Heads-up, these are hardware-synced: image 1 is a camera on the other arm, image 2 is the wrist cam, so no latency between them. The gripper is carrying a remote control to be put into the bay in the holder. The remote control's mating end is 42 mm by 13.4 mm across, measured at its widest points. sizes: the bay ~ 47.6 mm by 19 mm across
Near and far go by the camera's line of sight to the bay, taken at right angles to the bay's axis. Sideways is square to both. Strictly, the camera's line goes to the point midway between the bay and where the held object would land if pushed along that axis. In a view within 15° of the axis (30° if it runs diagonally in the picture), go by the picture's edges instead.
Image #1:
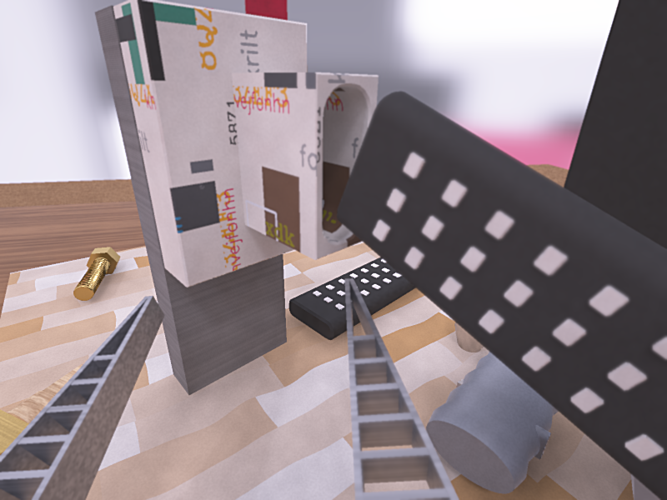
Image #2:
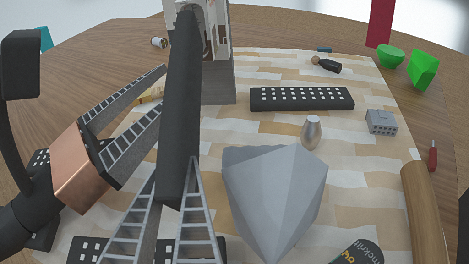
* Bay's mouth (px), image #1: (346, 170)
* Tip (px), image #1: (366, 161)
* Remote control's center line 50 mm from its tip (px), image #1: (517, 273)
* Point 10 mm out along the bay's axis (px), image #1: (371, 176)
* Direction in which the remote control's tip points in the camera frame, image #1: [-0.68, -0.62, 0.39]
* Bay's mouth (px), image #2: (194, 32)
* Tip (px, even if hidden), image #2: (190, 30)
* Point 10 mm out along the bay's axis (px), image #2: (191, 36)
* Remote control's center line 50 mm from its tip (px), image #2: (185, 81)
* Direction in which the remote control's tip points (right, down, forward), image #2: [-0.04, -0.90, 0.44]
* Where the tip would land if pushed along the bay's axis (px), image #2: (193, 27)
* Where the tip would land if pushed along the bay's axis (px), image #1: (346, 157)

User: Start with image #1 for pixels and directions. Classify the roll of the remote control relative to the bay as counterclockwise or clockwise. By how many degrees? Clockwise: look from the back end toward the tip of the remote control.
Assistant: Counterclockwise, 1 deg

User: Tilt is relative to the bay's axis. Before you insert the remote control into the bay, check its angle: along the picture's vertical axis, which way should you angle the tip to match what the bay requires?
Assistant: Down

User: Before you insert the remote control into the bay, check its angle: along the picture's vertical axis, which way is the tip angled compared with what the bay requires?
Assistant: Up

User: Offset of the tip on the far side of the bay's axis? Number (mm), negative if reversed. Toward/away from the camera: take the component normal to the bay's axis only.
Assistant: -1.6

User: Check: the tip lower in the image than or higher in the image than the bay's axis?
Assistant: Higher

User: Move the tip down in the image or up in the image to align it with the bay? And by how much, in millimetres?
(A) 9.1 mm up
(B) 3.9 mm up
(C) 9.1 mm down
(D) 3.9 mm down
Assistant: D

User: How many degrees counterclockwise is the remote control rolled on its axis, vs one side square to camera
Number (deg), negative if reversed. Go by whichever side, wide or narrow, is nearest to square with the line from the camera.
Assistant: 29

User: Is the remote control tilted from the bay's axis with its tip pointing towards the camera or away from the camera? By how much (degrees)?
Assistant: Towards, 11 deg

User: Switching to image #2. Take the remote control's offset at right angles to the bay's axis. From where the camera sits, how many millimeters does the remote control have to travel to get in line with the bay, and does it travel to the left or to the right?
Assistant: 3.1 mm, to the right

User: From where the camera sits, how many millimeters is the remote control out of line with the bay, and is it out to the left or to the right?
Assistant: 3.1 mm, to the left
